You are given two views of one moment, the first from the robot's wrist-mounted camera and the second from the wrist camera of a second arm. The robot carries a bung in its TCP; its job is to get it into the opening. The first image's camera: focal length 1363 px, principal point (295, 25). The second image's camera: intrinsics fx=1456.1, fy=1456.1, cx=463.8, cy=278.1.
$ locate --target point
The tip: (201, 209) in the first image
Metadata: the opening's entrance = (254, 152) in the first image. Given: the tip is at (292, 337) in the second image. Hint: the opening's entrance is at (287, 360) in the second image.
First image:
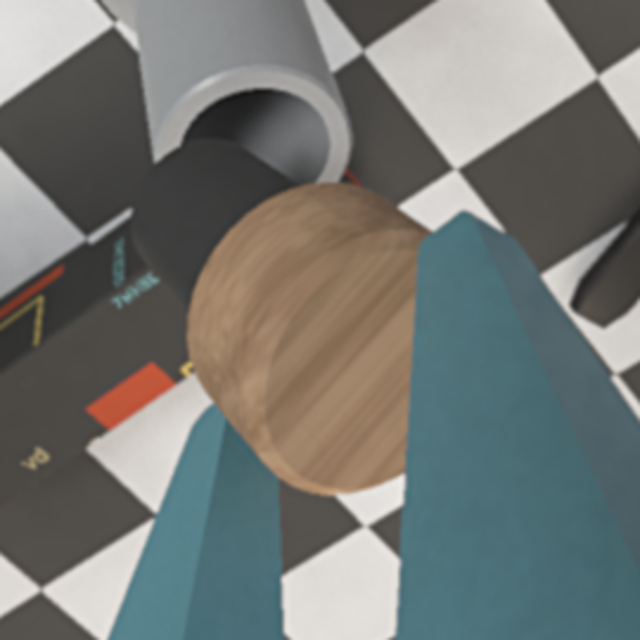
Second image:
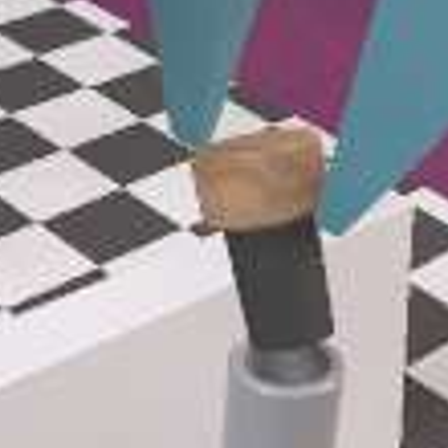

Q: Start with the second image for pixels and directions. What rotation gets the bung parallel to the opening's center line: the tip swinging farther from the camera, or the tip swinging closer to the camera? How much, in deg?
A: Farther, 15.5°
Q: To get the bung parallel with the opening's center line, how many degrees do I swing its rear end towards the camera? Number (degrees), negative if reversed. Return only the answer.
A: 15.5
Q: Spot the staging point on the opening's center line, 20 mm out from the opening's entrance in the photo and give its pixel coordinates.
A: (297, 249)
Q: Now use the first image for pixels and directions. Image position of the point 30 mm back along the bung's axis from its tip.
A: (380, 371)
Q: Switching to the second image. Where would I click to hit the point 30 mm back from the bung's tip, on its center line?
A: (254, 141)
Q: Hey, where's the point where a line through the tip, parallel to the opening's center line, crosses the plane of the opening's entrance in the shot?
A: (288, 382)
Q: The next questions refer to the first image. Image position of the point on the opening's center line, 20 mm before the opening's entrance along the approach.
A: (292, 299)
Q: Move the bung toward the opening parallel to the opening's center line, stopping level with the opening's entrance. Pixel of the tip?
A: (190, 154)
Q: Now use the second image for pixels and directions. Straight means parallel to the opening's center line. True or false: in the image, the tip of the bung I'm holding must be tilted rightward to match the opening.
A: False
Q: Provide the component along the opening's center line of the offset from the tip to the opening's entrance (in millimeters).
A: 8 mm
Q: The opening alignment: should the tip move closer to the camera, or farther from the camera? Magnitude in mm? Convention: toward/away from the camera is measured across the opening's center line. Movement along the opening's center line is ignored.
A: Farther, 6 mm
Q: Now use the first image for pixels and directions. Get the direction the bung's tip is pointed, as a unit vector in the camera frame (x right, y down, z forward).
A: [-0.46, -0.24, 0.86]
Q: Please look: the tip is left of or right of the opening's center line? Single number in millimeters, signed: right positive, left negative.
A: -6
